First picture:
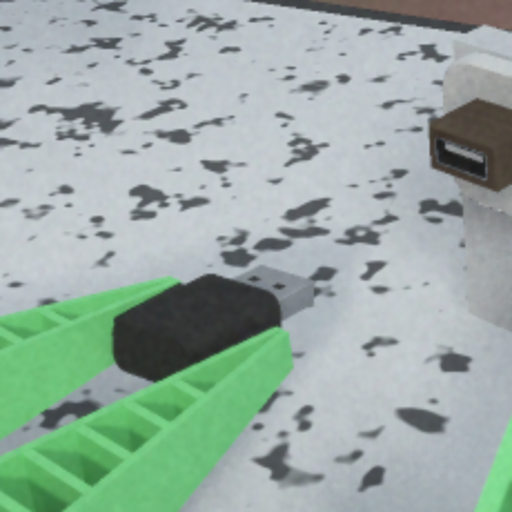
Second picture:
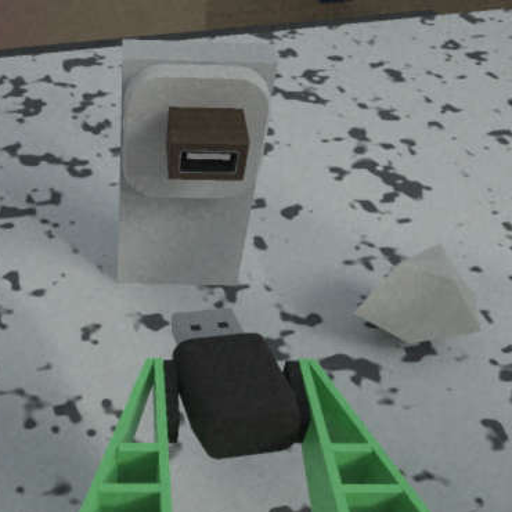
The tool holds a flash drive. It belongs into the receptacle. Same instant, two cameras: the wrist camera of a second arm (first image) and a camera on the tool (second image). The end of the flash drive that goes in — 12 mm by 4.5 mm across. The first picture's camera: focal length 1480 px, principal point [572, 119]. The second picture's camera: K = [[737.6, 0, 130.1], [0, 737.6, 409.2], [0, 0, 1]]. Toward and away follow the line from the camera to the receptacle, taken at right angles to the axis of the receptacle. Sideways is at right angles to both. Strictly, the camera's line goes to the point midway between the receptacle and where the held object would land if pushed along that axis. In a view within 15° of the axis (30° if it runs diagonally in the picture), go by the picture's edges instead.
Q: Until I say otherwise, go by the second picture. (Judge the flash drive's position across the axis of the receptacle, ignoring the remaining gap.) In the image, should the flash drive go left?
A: No
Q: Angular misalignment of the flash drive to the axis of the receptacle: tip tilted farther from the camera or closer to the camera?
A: Farther
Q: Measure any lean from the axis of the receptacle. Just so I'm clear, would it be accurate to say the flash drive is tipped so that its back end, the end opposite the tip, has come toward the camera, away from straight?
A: Yes
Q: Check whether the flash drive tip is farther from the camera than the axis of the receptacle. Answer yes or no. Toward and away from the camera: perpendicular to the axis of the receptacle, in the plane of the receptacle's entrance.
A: Yes
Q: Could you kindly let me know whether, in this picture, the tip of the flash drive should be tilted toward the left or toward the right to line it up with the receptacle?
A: The tip should be tilted toward the right.
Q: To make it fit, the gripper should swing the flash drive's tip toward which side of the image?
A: Right
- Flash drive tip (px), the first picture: [287, 283]
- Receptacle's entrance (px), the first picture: [461, 158]
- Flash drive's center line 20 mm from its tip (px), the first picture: [209, 324]
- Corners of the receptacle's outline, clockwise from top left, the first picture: [436, 138], [485, 155], [486, 178], [437, 161]
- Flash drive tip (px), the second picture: [201, 319]
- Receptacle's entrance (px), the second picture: [208, 162]
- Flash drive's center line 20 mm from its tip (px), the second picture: [229, 383]
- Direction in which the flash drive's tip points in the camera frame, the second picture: [-0.18, -0.65, 0.74]
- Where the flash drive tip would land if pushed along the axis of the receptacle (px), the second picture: [188, 194]
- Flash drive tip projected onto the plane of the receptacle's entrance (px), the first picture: [449, 191]
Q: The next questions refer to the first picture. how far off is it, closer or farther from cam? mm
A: farther, 8.0 mm
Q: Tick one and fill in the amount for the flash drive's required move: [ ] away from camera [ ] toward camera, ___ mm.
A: Toward camera, 8.0 mm
